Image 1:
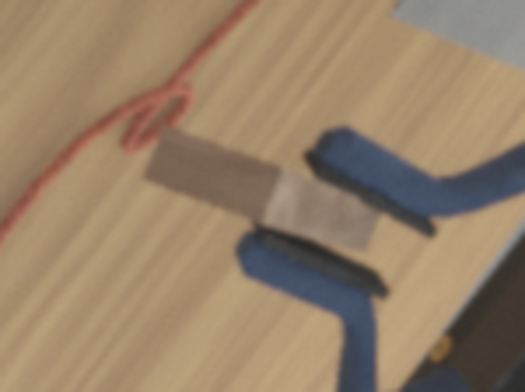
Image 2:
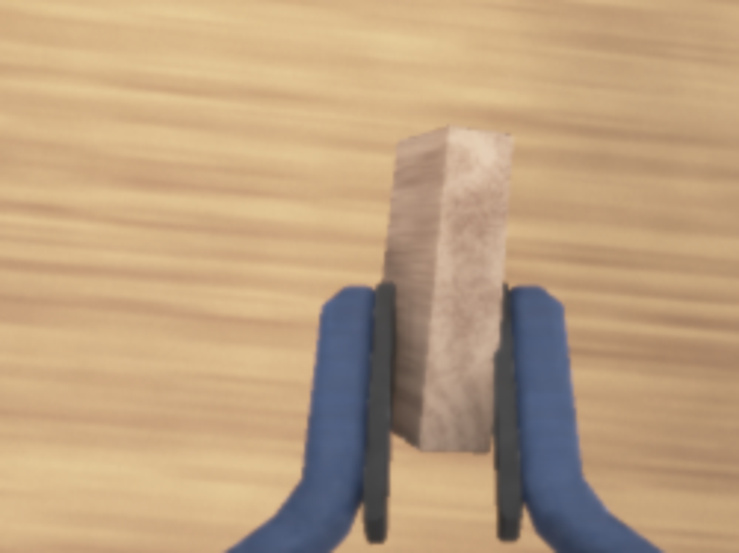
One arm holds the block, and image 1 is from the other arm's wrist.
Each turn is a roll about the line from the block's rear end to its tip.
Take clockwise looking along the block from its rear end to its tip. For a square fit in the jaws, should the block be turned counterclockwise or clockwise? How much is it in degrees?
21 deg counterclockwise

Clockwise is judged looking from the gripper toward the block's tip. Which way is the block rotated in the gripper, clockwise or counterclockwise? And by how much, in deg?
21 deg clockwise

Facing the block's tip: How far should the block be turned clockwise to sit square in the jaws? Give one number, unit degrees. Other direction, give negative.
+21
